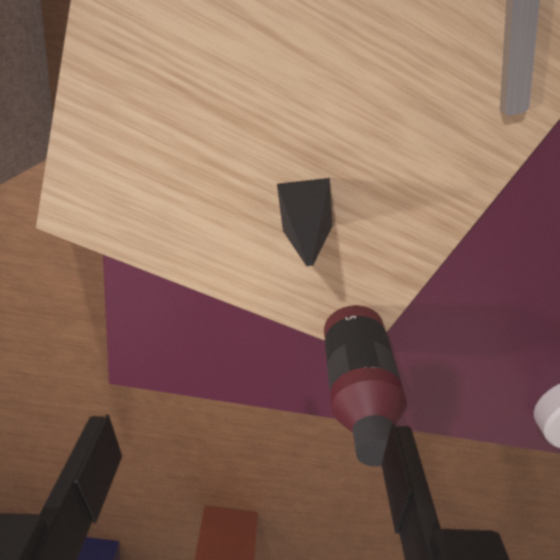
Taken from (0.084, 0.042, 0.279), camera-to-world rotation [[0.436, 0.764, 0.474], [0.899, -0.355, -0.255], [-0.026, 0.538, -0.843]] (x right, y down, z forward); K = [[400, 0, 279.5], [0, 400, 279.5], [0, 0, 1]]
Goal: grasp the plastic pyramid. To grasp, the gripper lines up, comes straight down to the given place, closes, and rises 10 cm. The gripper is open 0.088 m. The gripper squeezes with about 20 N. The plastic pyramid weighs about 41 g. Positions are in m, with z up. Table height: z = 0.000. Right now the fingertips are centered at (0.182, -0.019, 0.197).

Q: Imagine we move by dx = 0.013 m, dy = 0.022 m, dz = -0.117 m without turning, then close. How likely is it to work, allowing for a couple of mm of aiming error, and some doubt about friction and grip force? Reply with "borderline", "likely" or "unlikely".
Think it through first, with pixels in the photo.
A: Open fingertips: (236, 262) and (389, 267)
Their height above the table: 0.080 m
Way in: clear.
The fingers overlap it by 0.004 m from their tips.
Width at the pads: 0.005 m
Once gripped, the pads press on it about 10° from head-on.
Weight: about 41 g
Center of mass: (306, 218), 0.000 m horizontally from the middle of where it's gripped
The pads can hold that.
Answer: likely

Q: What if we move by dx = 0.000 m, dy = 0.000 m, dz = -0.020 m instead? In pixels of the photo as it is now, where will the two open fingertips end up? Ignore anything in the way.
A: (136, 388) and (375, 396)

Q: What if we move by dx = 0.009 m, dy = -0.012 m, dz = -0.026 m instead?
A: (131, 401) and (351, 408)

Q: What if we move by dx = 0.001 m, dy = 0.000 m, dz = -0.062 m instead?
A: (167, 320) and (360, 326)

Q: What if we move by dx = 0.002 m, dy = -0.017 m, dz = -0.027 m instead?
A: (111, 389) and (332, 396)
